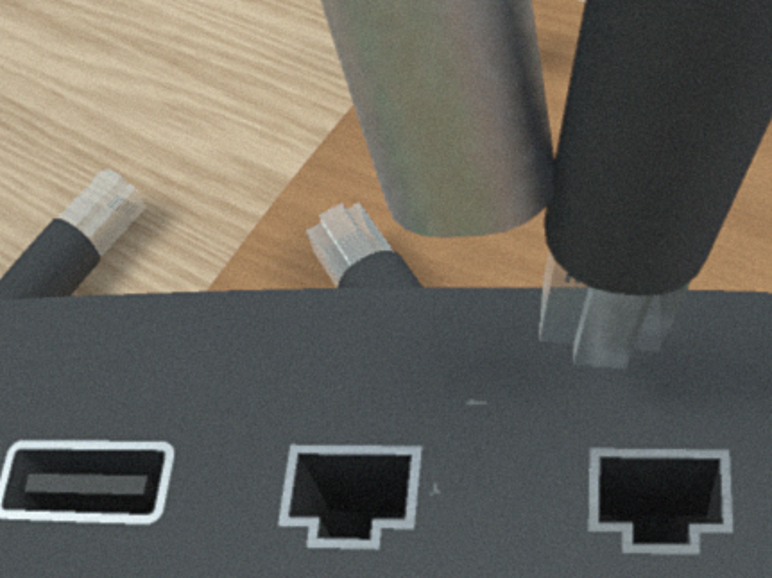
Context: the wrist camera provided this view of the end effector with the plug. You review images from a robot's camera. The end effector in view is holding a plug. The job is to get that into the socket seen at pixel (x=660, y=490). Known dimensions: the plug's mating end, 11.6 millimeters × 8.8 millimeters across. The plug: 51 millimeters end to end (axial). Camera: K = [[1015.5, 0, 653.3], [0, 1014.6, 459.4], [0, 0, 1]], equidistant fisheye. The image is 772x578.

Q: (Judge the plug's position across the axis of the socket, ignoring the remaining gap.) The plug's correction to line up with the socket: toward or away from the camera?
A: Toward

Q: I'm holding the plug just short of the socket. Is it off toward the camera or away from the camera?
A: It's off away from the camera.

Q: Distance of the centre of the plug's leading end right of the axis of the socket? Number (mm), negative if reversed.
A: -6.8

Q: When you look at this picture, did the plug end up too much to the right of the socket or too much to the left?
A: left

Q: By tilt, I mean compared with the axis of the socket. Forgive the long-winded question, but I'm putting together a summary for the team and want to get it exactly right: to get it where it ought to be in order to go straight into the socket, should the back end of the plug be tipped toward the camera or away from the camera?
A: Away

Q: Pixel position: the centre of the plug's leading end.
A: (600, 317)

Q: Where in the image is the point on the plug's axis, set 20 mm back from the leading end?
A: (637, 199)

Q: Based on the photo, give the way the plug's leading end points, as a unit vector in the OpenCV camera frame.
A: [-0.19, 0.35, 0.92]

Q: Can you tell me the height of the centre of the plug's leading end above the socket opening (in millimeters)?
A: 9.4

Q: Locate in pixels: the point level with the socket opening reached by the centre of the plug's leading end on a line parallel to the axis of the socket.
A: (600, 367)
